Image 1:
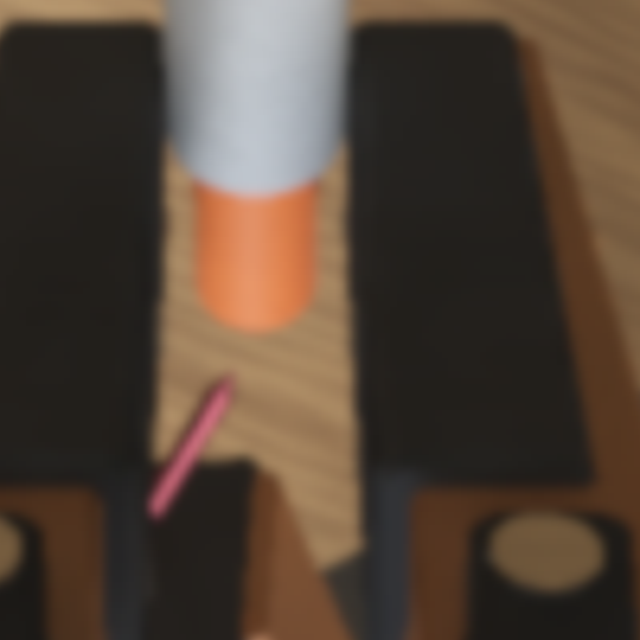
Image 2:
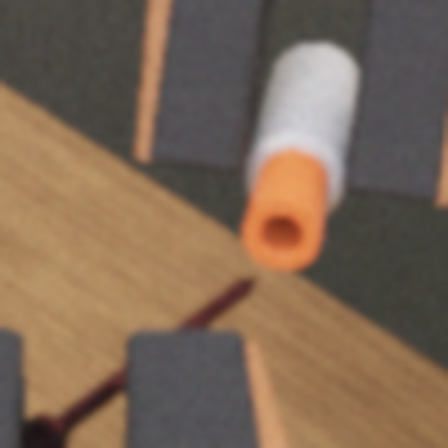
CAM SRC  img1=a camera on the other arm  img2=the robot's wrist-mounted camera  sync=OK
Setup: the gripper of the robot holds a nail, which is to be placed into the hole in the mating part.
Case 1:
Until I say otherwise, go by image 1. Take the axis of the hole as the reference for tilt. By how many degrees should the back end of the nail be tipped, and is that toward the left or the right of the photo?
20.4°, toward the right.
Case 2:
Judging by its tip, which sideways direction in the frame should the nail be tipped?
Left
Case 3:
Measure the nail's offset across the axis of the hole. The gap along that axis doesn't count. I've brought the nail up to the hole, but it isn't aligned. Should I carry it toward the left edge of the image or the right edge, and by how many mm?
The right edge, 1.4 mm
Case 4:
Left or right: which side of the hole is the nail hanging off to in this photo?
left
